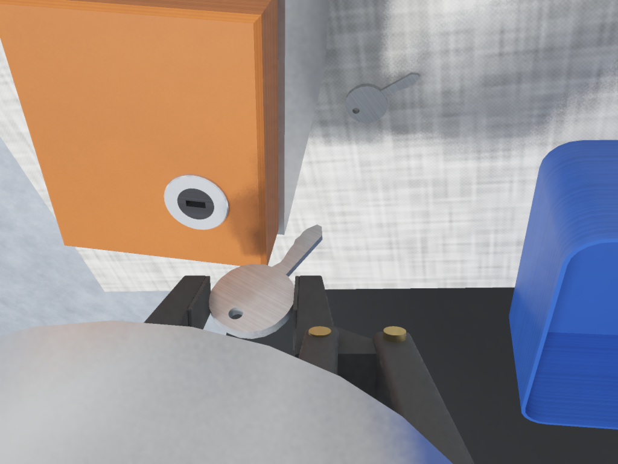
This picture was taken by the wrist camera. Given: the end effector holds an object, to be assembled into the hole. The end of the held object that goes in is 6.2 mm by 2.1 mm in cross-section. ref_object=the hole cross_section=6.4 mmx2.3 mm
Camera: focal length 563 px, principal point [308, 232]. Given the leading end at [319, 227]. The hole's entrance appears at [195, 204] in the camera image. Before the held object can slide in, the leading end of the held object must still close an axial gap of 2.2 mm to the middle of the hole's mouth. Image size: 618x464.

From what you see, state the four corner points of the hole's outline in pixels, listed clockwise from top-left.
[185, 200], [205, 202], [205, 208], [186, 206]

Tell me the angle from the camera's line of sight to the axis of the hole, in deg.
40°

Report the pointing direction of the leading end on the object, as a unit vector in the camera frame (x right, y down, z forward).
[0.57, -0.60, 0.56]

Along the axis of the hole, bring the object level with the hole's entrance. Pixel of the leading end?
[320, 223]

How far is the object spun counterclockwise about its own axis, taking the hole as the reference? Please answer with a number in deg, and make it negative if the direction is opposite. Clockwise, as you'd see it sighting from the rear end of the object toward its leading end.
2

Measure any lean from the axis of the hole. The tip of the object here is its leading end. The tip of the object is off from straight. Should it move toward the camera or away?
away

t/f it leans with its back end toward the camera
false

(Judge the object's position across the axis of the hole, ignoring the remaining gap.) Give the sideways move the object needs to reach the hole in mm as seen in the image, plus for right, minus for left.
-39 mm

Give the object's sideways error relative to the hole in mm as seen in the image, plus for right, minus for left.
+39 mm

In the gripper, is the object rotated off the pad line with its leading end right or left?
Right

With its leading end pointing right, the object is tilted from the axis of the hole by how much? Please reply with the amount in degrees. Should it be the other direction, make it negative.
23
